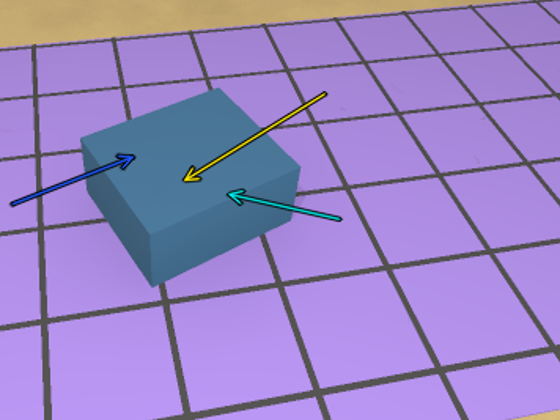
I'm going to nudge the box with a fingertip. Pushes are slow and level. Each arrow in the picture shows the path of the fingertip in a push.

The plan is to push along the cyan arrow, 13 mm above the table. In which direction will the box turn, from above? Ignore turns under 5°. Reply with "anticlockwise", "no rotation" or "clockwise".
anticlockwise
